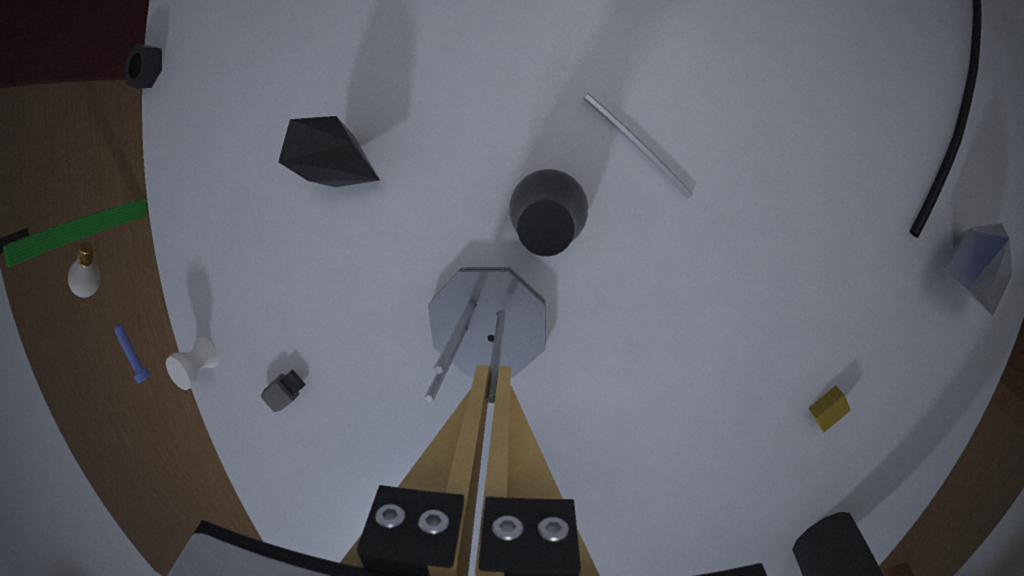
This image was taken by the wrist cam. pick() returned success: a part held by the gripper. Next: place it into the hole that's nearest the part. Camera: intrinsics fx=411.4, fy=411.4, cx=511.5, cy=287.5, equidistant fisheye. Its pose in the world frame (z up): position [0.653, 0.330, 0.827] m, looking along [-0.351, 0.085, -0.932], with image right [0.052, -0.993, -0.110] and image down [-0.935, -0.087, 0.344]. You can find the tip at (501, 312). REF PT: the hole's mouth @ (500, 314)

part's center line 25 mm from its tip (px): (498, 342)
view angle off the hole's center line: 25.2°
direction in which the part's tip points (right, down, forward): [0.03, -0.38, 0.93]
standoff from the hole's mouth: 4.8 mm
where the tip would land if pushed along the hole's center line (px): (503, 308)
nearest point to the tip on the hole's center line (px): (499, 319)

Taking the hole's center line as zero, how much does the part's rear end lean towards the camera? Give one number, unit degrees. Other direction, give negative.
-0.4

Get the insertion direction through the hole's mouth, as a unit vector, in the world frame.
[0.00, 0.00, -1.00]

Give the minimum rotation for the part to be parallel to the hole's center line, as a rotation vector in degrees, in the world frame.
[-5, 2, 0]

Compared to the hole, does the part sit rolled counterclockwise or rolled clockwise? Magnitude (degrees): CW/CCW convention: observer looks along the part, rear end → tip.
Can't tell exactly from this view: somewhere between 14.0° clockwise and 19.0° counterclockwise. A closer look or another angle would help.

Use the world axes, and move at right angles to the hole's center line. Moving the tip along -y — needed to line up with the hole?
no

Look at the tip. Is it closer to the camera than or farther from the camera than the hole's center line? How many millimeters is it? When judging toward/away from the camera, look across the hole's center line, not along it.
3.1 mm closer

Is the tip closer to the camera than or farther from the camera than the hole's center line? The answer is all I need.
closer

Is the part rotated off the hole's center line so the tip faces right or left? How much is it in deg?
4.9° left

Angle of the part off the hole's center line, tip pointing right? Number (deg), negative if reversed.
-4.9
